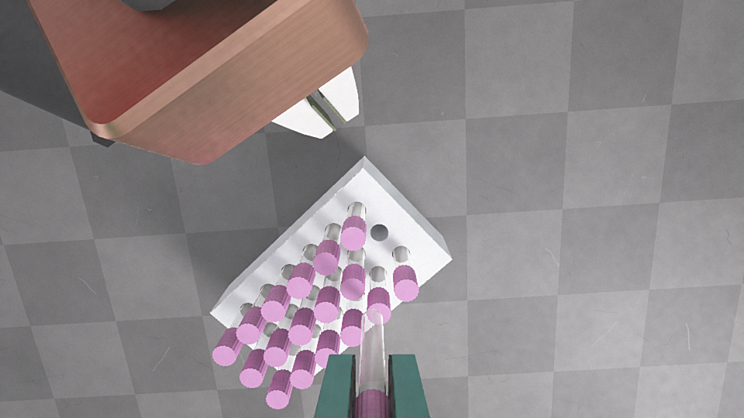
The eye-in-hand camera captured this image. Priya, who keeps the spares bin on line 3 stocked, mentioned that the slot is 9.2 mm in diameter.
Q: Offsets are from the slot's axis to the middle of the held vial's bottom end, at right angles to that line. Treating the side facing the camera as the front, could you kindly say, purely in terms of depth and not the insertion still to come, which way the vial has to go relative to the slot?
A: Toward the front
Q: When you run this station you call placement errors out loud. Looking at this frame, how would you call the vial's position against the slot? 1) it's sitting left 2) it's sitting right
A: 1
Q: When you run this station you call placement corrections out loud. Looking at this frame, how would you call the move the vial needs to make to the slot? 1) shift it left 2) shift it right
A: 2
